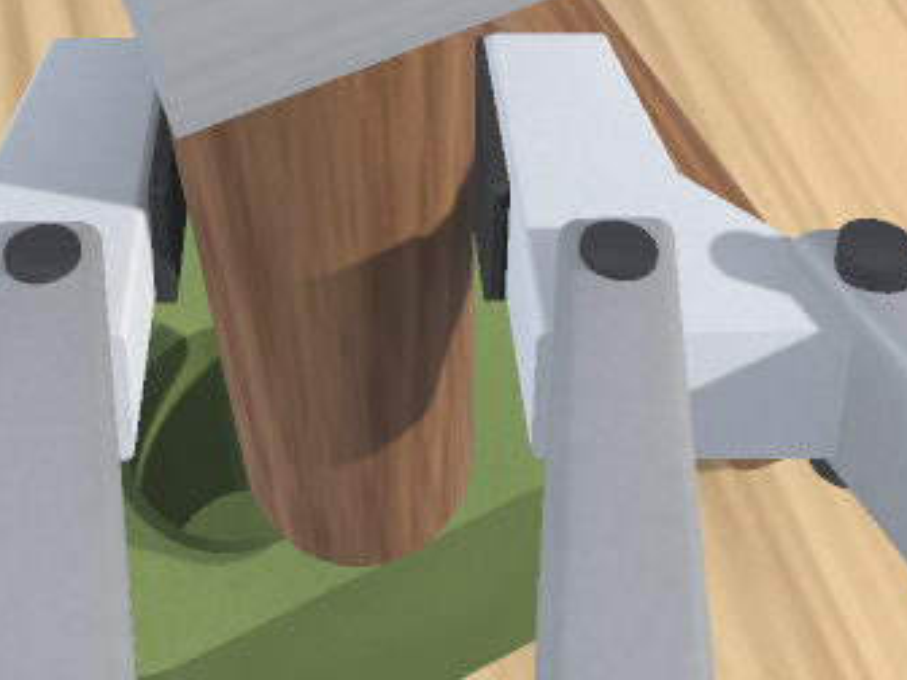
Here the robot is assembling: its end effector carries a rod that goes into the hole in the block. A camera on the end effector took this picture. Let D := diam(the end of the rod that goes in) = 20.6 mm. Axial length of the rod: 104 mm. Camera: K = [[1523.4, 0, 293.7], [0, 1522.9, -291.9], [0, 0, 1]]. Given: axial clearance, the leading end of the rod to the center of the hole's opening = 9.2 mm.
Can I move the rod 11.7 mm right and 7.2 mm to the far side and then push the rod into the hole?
Not yet. That move goes the wrong way. Tilt the rod's top 2.5° right, pivoting on its tip. Shift the rod 11.7 mm left and 7.2 mm to the far side. Then guide it straight in.
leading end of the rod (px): (357, 443)
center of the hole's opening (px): (231, 419)
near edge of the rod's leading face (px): (370, 565)
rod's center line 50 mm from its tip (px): (324, 130)
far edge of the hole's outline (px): (227, 316)
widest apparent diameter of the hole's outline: 221 px
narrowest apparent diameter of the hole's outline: 210 px
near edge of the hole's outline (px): (236, 533)
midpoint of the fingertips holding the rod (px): (327, 89)
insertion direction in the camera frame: [0.03, 0.75, 0.66]
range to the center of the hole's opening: 16.5 cm
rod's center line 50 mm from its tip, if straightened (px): (355, 129)
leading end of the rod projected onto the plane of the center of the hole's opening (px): (358, 485)
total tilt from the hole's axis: 2.5°
